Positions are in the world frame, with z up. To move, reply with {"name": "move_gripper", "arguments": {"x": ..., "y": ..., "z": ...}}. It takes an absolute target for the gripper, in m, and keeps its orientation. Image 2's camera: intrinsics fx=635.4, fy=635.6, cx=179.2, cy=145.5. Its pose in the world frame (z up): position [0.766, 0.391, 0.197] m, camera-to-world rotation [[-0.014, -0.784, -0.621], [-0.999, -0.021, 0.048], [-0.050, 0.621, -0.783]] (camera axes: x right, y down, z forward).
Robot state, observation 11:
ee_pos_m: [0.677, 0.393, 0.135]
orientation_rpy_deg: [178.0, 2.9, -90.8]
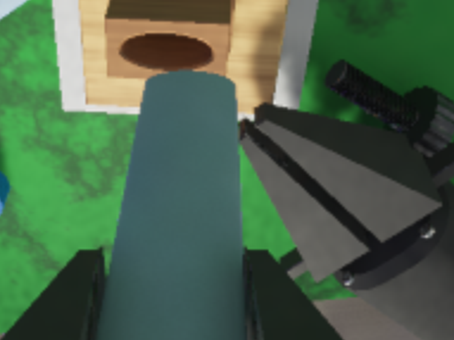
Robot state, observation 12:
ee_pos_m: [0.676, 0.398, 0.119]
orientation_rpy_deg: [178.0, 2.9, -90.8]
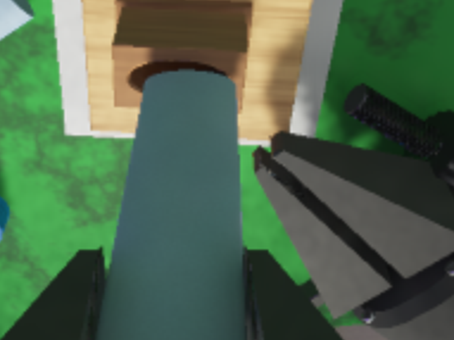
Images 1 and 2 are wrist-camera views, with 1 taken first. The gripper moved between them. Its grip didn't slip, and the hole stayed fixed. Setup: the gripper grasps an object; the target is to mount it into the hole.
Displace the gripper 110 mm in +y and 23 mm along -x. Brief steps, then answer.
Now at [0.676, 0.398, 0.119]
Move by [-0.023, 0.110, 0.000]
x: 0.676 - 0.023 = 0.653
y: 0.398 + 0.110 = 0.508
z: 0.119 + 0.000 = 0.119
=> {"name": "move_gripper", "arguments": {"x": 0.653, "y": 0.508, "z": 0.119}}
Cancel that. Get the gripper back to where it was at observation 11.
{"name": "move_gripper", "arguments": {"x": 0.677, "y": 0.393, "z": 0.135}}
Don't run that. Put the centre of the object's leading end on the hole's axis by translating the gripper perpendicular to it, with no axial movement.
{"name": "move_gripper", "arguments": {"x": 0.676, "y": 0.401, "z": 0.119}}
